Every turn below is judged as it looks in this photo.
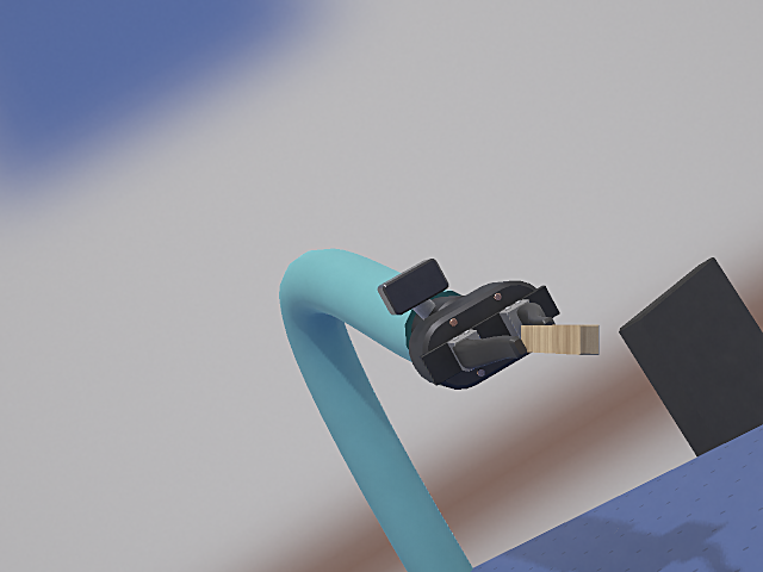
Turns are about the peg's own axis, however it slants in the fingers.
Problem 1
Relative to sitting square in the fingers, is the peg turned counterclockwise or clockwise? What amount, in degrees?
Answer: 30° clockwise
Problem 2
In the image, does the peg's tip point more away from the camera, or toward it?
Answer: toward
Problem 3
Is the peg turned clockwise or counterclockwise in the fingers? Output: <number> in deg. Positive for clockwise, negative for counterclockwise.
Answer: 30
